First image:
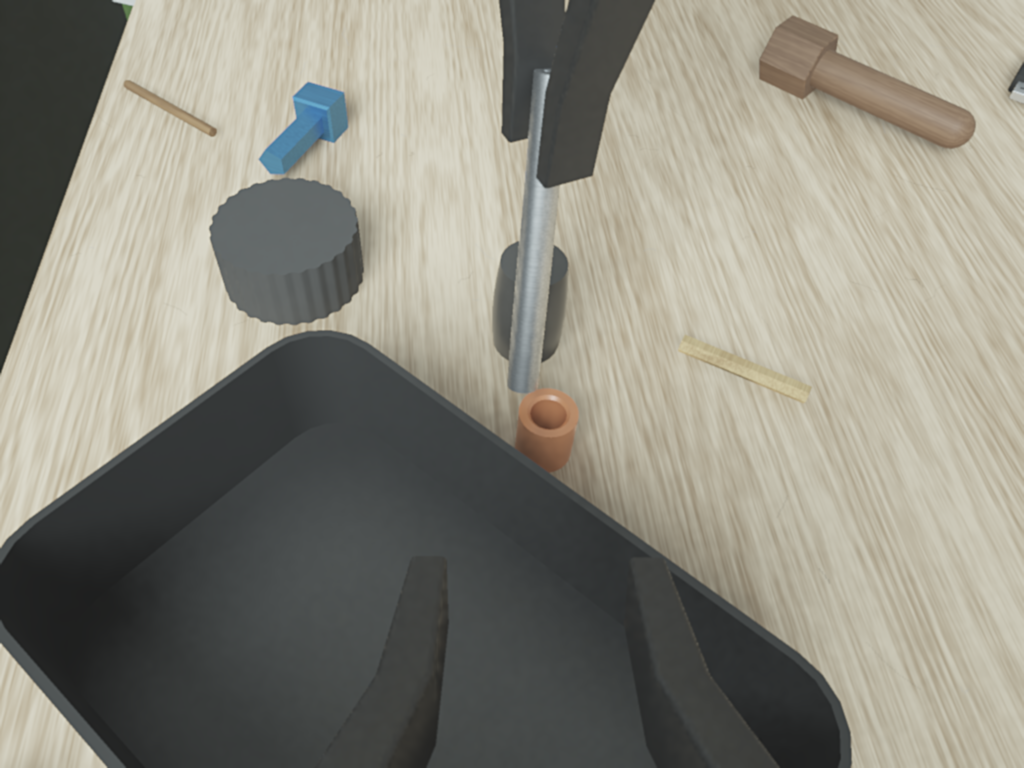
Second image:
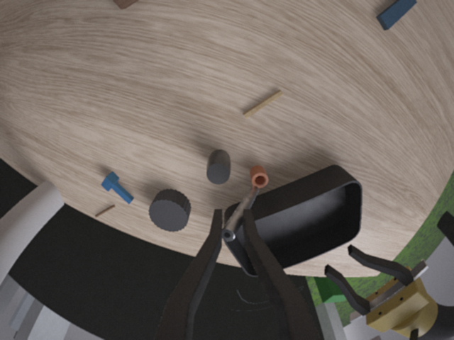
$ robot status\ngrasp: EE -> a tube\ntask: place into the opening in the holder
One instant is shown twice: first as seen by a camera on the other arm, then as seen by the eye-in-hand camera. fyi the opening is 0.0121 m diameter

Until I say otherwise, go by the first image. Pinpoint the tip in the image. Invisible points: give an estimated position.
x=522, y=385

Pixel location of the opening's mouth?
x=548, y=412

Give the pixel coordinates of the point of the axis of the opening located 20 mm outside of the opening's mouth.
x=555, y=374

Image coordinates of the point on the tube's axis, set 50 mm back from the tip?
x=536, y=237

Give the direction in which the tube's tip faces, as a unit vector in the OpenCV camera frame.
[-0.08, 0.86, 0.50]

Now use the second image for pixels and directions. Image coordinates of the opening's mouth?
x=260, y=180

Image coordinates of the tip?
x=254, y=189

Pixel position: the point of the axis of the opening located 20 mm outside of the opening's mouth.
x=262, y=189

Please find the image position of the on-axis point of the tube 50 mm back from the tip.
x=243, y=208

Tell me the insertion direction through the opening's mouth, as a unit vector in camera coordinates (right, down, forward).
[0.00, -0.42, 0.91]

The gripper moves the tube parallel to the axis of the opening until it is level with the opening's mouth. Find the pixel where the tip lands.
x=253, y=185

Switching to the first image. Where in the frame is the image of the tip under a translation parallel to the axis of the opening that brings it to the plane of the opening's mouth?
x=520, y=402

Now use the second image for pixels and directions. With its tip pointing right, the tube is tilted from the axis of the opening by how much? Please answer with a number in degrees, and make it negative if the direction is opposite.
14

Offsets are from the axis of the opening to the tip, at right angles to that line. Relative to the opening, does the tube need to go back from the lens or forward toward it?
Forward toward the lens, 4 mm.

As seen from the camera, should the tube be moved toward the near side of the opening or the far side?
near

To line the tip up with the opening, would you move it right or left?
right

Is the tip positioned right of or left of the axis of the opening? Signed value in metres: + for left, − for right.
0.009

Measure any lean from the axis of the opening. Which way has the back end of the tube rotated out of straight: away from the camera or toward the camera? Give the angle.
Toward the camera, 17°

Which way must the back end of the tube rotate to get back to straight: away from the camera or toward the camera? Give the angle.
Away from the camera, 17°

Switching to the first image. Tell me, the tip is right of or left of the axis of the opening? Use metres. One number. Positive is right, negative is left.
-0.010
